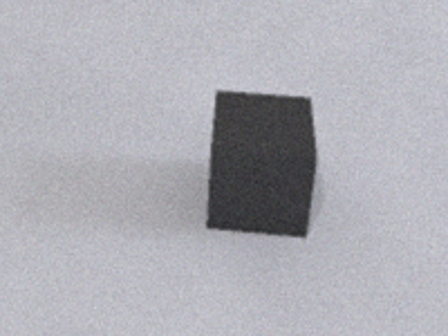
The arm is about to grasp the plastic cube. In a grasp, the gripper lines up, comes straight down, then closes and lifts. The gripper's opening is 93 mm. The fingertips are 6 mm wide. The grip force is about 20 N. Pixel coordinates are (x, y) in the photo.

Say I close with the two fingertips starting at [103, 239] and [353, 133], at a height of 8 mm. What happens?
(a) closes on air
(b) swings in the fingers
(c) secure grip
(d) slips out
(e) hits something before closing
c
